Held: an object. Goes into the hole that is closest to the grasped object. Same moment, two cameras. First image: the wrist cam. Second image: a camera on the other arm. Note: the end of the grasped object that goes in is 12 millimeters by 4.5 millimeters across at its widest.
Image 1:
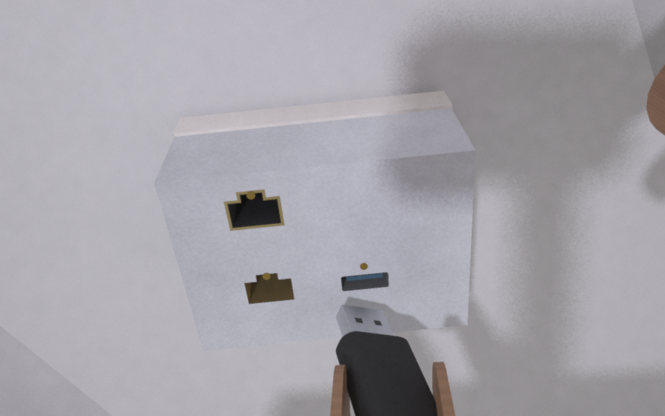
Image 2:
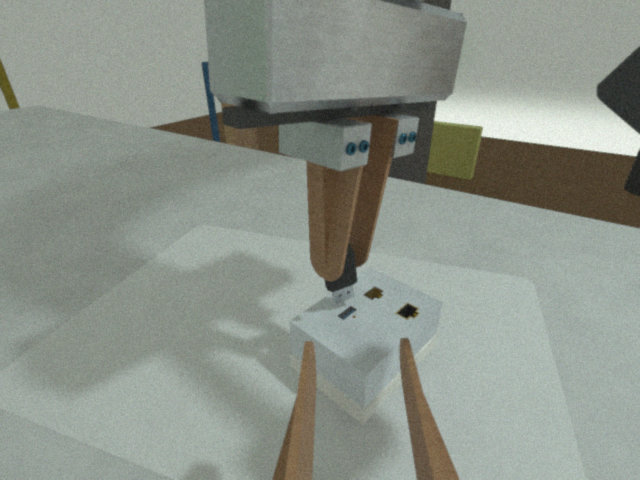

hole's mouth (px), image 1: (365, 281)
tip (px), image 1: (359, 313)
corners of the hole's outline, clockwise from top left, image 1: (340, 276), (388, 272), (389, 286), (342, 291)
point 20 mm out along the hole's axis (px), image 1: (373, 336)
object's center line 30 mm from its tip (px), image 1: (394, 405)
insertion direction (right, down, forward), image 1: [-0.05, -0.53, 0.85]
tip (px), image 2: (343, 298)
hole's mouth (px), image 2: (347, 312)
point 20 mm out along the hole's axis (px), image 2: (348, 285)
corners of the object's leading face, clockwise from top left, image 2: (332, 299), (351, 292), (354, 297), (335, 304)
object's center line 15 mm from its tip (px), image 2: (341, 279)
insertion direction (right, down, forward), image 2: [0.01, 0.87, 0.50]
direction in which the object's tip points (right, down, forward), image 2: [0.13, 0.79, 0.59]
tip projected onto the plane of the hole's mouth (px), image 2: (343, 306)
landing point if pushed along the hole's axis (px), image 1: (357, 297)

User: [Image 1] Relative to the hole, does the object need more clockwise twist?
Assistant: No.

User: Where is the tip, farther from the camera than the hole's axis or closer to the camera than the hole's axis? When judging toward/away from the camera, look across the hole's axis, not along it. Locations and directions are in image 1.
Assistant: farther

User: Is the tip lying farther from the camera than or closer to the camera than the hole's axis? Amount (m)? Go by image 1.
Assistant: farther, 0.0050 m

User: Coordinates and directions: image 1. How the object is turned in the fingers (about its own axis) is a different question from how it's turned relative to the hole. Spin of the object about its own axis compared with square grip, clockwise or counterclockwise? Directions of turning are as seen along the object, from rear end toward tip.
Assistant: clockwise

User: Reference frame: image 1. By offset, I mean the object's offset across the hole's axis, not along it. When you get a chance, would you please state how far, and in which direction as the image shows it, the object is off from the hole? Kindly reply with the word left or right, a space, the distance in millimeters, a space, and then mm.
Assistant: left 2.6 mm

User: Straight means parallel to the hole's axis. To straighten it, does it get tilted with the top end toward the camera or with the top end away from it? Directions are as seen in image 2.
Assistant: Top away

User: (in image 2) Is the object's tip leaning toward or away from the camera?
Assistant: It's leaning away from the camera.

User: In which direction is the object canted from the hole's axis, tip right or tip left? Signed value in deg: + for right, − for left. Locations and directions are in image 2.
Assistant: 7

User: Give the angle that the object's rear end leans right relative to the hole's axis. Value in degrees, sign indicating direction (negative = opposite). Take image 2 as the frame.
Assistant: -7
